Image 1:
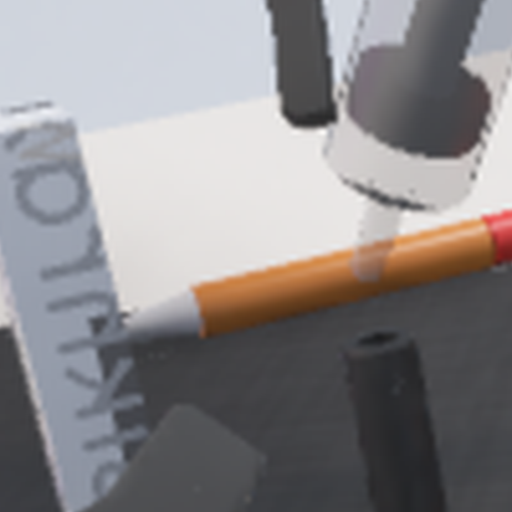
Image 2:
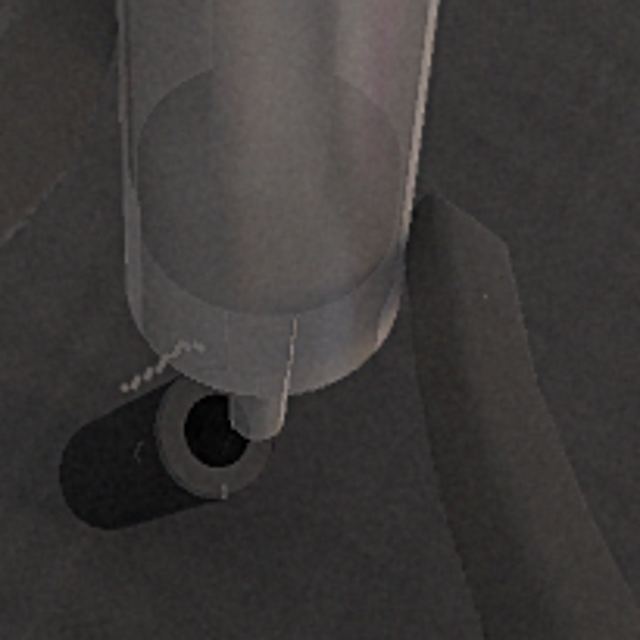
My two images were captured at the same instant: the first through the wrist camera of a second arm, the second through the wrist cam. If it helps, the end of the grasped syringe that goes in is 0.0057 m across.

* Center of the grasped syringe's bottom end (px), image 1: x=365, y=272
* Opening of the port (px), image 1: x=377, y=339
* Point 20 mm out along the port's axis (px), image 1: x=352, y=207
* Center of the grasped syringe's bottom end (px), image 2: x=256, y=416
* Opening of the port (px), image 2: x=217, y=430
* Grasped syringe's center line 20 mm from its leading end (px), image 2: x=264, y=261
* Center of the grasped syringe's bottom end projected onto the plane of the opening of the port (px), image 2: x=216, y=431
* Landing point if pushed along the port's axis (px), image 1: x=377, y=339

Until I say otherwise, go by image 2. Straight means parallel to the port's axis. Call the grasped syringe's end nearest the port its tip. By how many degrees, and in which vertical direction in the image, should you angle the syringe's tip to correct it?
31° up

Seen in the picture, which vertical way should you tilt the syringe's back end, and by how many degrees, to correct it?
Down, 31°

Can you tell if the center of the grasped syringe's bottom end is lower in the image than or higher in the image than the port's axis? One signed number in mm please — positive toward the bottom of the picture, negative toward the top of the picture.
0.1

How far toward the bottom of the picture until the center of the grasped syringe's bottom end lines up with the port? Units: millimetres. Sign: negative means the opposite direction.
-0.1

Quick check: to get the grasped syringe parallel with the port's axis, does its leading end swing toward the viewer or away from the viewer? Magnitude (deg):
7° toward

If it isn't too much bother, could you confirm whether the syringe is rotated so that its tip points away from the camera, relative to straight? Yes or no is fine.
Yes

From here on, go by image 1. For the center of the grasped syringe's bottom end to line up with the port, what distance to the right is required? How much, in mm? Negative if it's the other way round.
0.0

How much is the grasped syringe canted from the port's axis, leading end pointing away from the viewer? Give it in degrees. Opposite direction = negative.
22

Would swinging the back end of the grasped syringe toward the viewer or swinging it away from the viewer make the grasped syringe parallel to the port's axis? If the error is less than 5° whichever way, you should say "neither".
Away

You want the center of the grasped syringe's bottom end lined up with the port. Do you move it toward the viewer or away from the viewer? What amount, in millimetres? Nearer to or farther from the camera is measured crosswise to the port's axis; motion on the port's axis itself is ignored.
0.1 mm toward
